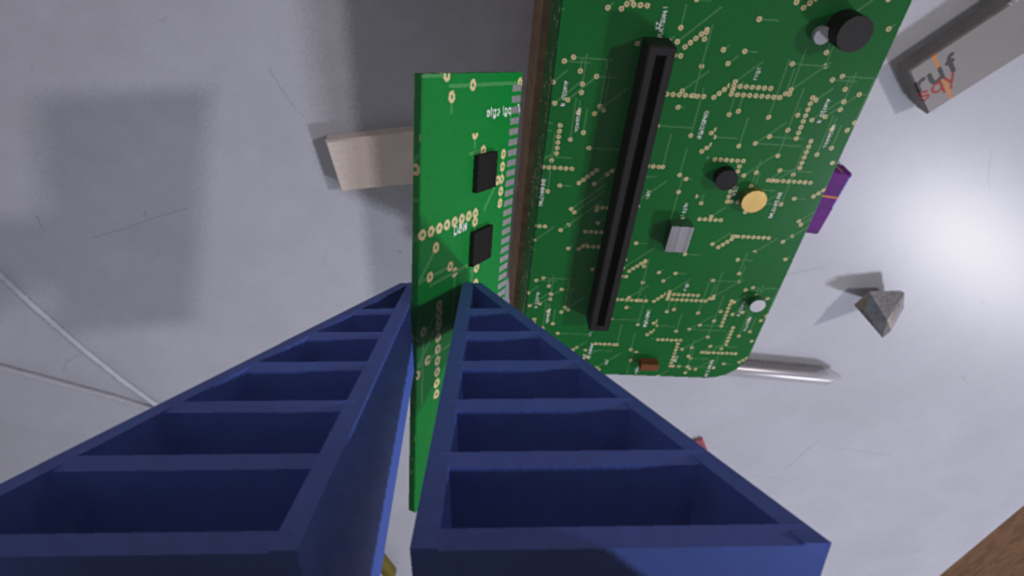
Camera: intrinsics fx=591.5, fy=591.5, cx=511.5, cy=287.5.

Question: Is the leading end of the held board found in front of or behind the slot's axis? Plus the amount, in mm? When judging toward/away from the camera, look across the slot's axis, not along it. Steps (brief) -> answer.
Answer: Leading end at (504, 270), slot at (625, 213)
Gap along the axis ≈ 32.1 mm
Pushed straight in, it lands at (502, 195)
Its miss has a component of 40.6 px toward the viewer
Scale that way ≈ 3.29 px/mm
Offset = 40.6 / 3.29 = 12.3 mm
=> 12.3 mm in front
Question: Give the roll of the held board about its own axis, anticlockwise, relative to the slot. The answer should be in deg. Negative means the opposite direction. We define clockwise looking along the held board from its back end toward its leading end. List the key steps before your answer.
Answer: Across its leading end, its midline runs from (492, 419) to (518, 82)
Matched to the slot, that would run from (483, 416) to (529, 83)
So it's rolled about 4° anticlockwise
=> 4
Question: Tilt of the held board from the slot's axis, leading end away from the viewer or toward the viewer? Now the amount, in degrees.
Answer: 24 degrees away
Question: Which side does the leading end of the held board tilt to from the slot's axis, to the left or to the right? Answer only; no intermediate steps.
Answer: right
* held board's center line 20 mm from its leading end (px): (454, 301)
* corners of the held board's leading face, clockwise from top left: (515, 81), (522, 82), (495, 420), (489, 418)
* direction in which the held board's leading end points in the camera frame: [0.45, -0.31, 0.84]
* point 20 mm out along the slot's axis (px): (640, 257)
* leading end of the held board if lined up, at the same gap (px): (650, 289)
